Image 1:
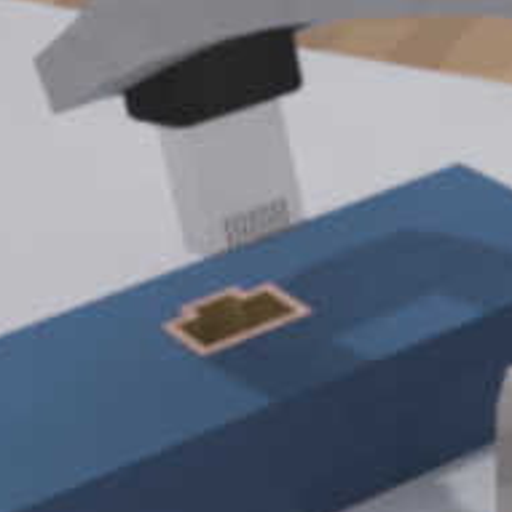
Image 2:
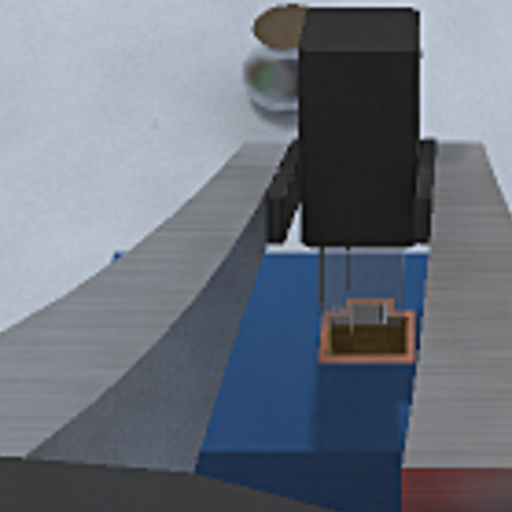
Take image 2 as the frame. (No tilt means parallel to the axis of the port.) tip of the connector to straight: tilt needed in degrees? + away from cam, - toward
+10.9°

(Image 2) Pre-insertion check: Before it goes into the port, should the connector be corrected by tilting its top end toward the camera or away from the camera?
Its top end should be tilted 10.9° toward the camera.

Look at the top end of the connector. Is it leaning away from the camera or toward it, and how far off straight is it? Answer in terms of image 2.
Away from the camera, 10.9 degrees

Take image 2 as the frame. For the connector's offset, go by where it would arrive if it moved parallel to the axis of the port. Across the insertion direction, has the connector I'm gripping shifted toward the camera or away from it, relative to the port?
It has shifted toward the camera.

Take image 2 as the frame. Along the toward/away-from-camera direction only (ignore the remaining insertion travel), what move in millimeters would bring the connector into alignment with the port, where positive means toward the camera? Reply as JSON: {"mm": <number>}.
{"mm": -5.3}

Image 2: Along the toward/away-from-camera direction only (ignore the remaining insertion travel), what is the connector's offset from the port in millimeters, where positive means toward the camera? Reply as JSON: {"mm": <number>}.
{"mm": 5.3}

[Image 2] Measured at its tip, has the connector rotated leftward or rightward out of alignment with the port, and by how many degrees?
Leftward, 2.1°

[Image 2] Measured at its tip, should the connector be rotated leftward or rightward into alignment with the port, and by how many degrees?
Rightward, 2.1°

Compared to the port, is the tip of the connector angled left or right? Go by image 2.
Left.
